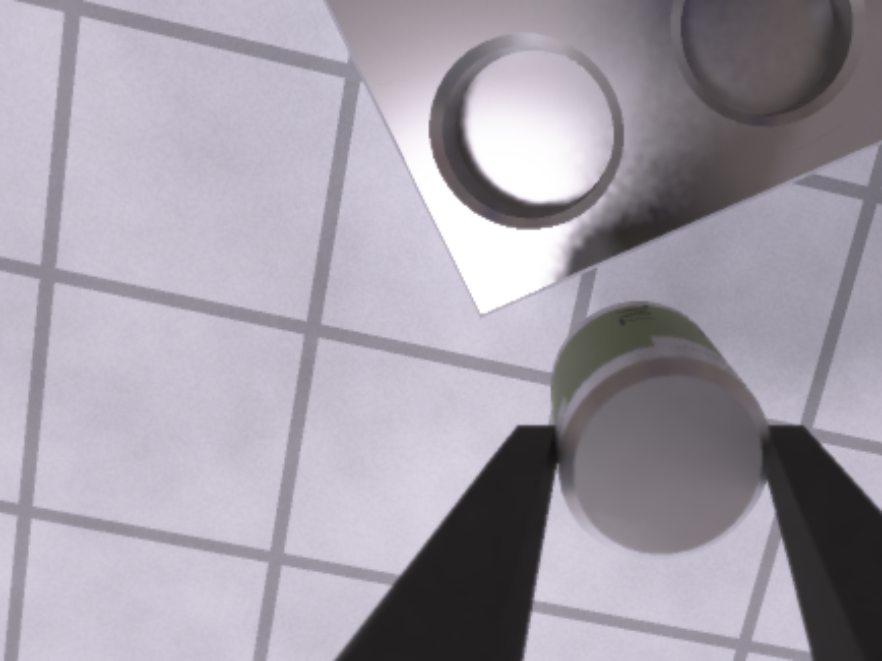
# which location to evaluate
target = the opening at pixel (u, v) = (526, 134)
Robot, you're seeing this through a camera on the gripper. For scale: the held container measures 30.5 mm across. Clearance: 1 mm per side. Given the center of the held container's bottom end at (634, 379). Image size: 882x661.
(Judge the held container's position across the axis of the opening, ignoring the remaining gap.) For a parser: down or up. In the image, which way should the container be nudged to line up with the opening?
up
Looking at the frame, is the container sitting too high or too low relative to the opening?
Too low
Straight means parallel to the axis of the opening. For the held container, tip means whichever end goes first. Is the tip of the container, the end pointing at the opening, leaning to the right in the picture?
No
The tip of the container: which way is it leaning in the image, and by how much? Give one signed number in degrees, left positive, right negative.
7°
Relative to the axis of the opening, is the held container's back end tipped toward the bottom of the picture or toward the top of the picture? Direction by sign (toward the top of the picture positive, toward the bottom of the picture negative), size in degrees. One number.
0
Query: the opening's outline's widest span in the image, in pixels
177 px
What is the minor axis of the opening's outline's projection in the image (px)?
170 px
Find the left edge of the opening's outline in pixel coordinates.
(439, 134)
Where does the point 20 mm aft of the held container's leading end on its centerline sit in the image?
(651, 421)
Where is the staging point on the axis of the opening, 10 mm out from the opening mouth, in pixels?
(519, 135)
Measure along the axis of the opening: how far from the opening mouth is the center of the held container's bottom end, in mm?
Unclear when looking along the axis: roughly 3 to 19 mm. A side view would help.
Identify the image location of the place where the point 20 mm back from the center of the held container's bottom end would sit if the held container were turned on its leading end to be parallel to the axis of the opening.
(635, 422)
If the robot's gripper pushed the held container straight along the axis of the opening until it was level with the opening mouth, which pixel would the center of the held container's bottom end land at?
(633, 356)
